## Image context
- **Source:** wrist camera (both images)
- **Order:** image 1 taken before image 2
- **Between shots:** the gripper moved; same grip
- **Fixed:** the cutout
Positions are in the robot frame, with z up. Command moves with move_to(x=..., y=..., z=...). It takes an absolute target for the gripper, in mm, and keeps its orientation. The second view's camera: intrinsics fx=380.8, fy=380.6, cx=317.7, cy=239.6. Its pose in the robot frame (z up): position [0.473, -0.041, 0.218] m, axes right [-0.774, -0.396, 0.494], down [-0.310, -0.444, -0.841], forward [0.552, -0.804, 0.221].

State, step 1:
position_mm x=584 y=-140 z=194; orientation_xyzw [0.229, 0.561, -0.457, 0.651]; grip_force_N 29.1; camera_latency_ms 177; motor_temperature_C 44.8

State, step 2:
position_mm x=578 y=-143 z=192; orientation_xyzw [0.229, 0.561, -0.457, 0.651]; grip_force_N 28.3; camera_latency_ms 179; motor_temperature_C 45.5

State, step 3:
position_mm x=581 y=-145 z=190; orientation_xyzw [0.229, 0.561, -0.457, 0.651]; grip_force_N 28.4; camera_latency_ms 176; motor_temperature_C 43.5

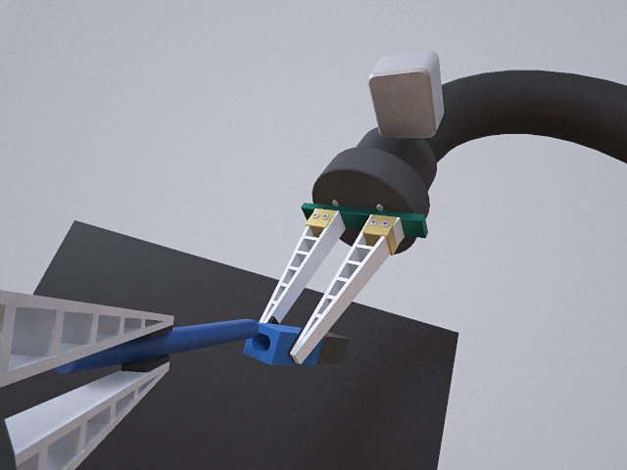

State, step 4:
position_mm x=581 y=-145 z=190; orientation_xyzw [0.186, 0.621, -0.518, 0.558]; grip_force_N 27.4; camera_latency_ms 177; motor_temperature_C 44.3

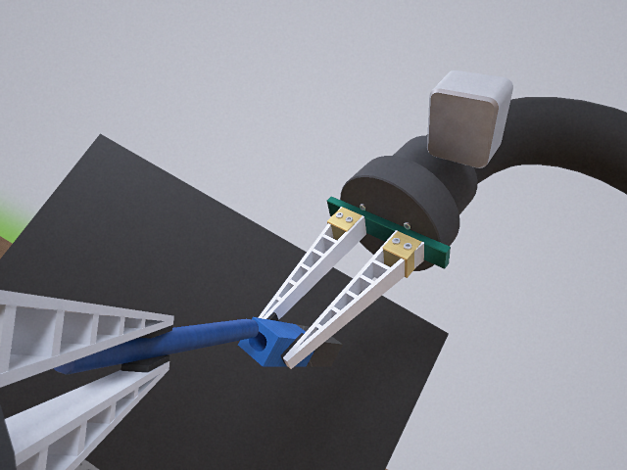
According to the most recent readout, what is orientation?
[0.186, 0.621, -0.518, 0.558]
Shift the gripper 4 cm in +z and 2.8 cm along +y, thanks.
move_to(x=581, y=-117, z=230)
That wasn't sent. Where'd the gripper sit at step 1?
x=584 y=-140 z=194
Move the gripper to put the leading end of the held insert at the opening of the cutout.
move_to(x=582, y=-158, z=186)
